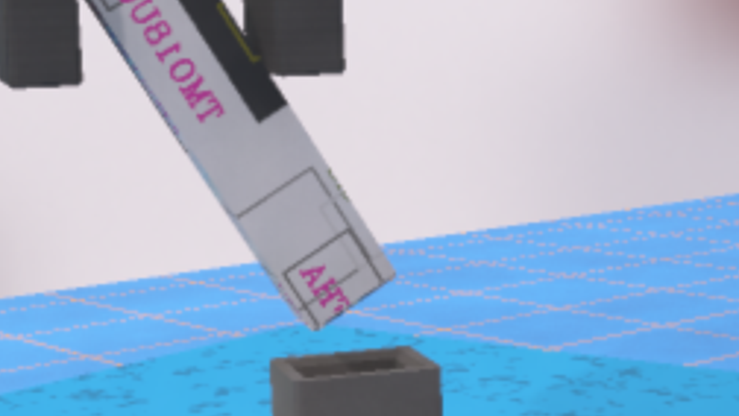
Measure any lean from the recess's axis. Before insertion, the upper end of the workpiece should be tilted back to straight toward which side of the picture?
Right

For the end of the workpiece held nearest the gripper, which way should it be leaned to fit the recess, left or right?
right

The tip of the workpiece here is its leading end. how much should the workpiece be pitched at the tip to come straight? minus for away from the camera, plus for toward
+11°
